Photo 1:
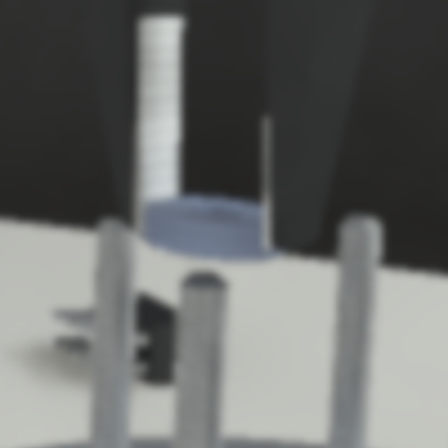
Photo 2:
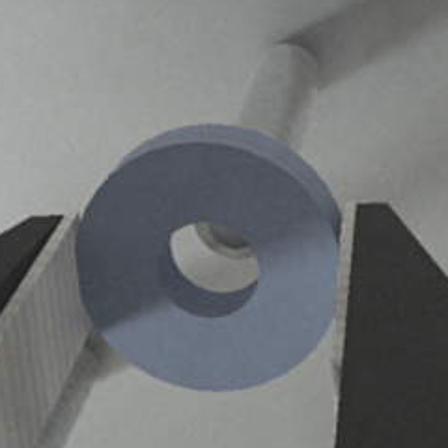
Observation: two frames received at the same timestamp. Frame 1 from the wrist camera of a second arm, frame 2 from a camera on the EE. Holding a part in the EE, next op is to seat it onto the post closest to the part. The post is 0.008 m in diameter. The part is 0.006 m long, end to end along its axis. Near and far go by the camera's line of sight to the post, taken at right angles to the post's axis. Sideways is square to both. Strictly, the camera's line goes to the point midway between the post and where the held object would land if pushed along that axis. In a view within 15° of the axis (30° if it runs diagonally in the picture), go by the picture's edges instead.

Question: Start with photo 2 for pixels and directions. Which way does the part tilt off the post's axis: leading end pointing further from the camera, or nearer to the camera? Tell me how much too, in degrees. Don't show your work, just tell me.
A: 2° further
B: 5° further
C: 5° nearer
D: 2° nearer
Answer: D
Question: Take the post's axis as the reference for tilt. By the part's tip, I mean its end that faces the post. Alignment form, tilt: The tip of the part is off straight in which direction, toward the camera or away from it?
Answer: The tip is off straight by 2° toward the camera.
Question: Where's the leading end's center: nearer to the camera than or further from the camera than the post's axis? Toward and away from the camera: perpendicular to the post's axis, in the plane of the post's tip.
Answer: Further
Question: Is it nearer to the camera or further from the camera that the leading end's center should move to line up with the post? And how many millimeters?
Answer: Nearer, 0.9 mm
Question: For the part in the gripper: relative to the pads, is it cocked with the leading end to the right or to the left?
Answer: Right
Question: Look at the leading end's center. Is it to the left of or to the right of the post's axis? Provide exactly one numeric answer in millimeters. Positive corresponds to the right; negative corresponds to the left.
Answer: -0.6
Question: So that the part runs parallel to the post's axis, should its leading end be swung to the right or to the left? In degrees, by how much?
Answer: Left, 2°
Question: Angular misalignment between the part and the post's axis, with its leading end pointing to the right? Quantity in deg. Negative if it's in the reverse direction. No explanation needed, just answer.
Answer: +2
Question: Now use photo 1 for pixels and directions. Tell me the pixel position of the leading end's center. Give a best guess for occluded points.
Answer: [213, 246]
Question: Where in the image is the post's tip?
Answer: [205, 274]
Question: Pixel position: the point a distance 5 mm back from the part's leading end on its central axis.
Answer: [216, 215]
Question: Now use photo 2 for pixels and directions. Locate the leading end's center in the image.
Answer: [220, 246]
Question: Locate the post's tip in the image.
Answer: [235, 223]
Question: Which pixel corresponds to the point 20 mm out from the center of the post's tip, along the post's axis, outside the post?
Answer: [205, 306]
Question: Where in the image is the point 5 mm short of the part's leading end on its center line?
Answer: [209, 267]
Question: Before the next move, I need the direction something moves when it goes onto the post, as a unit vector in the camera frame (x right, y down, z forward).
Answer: [-0.04, -0.35, 0.94]
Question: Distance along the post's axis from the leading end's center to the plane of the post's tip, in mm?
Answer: 4.5 mm
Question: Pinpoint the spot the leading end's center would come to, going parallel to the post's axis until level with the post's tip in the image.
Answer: [226, 230]
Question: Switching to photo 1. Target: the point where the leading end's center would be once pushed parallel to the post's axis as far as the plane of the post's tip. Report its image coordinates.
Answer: [211, 274]
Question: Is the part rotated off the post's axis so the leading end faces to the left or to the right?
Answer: Left
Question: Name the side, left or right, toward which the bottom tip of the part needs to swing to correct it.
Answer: right
